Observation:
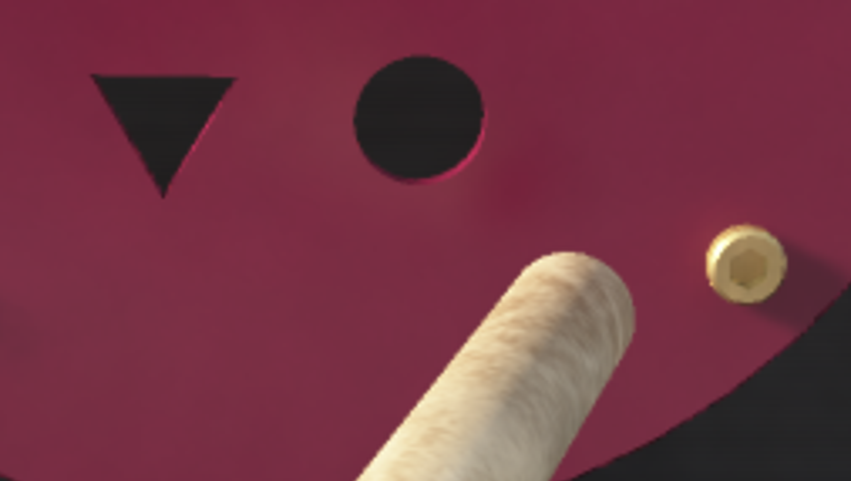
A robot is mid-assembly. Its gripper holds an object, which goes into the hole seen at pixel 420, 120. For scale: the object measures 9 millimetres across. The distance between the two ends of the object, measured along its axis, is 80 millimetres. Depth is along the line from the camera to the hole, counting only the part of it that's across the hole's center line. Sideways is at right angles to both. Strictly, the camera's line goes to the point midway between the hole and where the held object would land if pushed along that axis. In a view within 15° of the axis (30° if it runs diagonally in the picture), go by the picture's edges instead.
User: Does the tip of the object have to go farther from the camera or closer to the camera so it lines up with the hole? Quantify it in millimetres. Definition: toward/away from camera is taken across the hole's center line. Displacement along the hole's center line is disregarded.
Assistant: 12.7 mm closer
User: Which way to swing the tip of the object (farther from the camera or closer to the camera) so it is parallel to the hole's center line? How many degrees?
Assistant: 7 deg closer
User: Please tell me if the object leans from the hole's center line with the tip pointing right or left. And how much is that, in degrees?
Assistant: 18 deg right
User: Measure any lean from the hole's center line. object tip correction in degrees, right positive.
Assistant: -18
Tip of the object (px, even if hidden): [572, 312]
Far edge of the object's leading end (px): [590, 364]
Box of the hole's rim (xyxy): [354, 56, 485, 184]
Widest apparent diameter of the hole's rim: 133 px
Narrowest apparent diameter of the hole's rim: 128 px
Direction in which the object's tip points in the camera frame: [0.20, -0.18, 0.96]
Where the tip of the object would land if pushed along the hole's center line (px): [543, 246]
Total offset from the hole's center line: 13.7 mm
